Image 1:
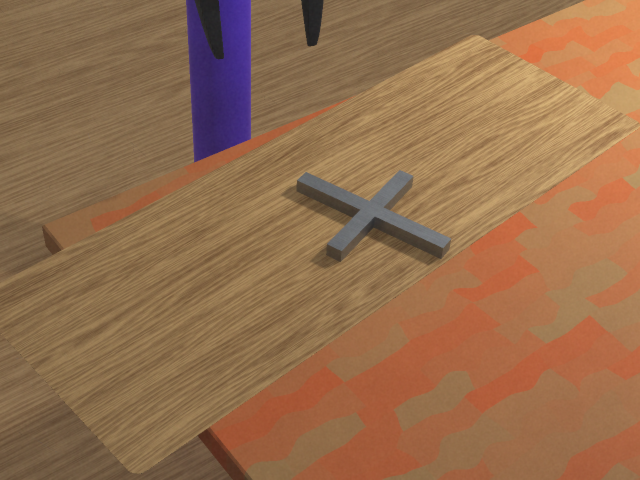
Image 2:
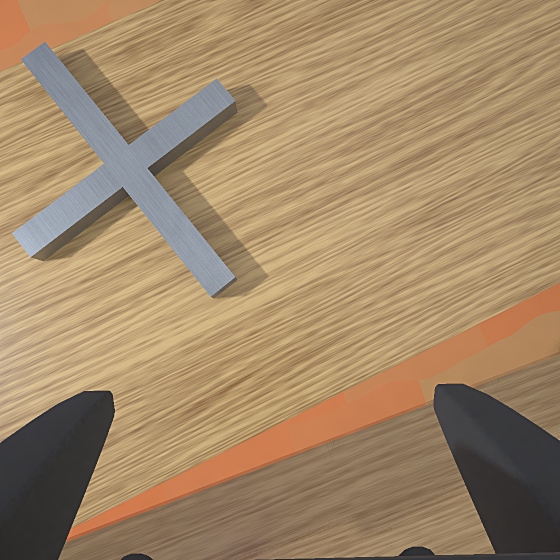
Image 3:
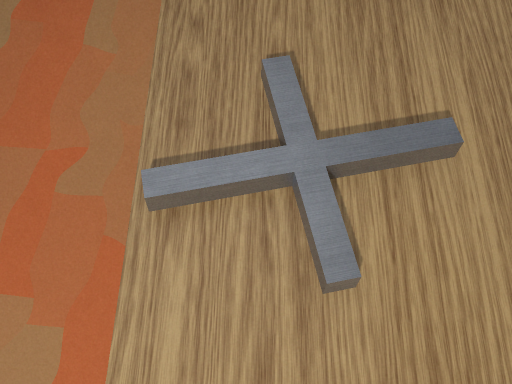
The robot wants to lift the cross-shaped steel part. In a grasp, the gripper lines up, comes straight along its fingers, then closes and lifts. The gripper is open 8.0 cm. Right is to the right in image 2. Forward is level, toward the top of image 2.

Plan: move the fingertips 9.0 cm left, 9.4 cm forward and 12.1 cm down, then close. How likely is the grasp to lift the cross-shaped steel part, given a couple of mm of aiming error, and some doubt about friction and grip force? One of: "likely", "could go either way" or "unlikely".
unlikely

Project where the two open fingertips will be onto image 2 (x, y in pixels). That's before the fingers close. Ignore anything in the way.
[20, 182] and [177, 180]

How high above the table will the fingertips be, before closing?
1.2 cm

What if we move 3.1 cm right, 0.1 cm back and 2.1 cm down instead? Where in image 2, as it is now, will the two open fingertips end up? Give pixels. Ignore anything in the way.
[242, 394] and [514, 388]

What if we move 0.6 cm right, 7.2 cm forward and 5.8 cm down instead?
[185, 188] and [395, 185]

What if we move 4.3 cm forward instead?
[119, 231] and [428, 226]

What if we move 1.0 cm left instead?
[74, 402] and [395, 395]
